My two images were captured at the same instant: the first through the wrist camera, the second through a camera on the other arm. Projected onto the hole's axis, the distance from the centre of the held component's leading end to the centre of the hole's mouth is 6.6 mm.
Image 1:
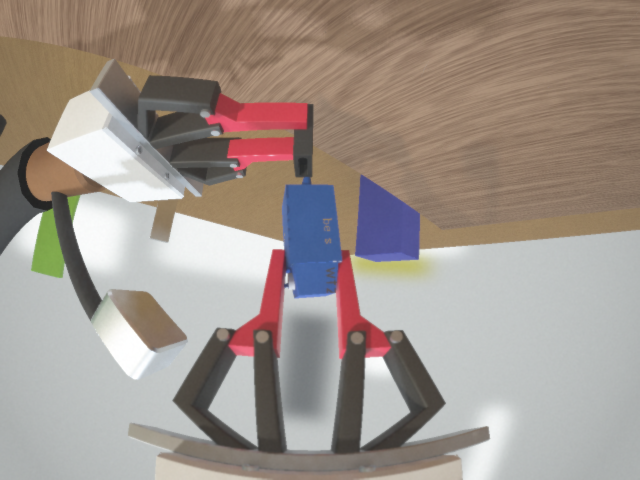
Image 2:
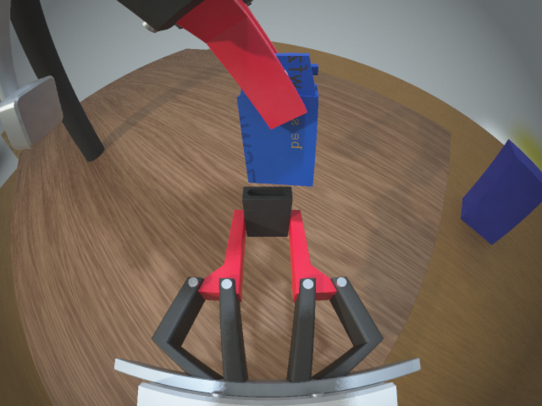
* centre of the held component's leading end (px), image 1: (304, 185)
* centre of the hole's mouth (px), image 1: (303, 167)
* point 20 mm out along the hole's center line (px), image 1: (302, 204)
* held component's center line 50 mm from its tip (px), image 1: (312, 282)
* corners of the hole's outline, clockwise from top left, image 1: (297, 157), (307, 157), (307, 175), (299, 175)
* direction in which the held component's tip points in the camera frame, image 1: [-0.08, -0.97, 0.23]
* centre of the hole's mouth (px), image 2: (267, 192)
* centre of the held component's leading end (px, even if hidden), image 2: (283, 181)
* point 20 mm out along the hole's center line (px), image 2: (267, 159)
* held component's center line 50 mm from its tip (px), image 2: (279, 71)
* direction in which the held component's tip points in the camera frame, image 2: [0.06, 0.71, 0.70]
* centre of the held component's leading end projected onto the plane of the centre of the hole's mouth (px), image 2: (282, 191)
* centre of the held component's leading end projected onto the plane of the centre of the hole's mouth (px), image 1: (305, 174)
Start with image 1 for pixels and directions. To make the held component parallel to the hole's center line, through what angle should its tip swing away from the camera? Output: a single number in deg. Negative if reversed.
-4
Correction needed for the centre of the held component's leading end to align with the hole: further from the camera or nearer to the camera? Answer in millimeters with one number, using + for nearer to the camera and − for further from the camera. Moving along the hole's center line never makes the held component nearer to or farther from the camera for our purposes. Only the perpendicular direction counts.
7.5
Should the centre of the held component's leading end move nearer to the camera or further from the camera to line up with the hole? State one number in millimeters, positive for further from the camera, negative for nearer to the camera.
-7.5
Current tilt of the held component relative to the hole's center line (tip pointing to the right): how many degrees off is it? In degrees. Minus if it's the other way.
-5
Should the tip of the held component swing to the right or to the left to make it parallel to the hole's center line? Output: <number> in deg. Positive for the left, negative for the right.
-5
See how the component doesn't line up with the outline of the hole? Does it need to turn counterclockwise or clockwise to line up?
counterclockwise
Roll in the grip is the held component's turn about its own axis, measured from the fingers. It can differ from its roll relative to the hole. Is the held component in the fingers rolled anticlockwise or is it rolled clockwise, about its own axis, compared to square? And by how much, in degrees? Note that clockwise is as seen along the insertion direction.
clockwise, 9°
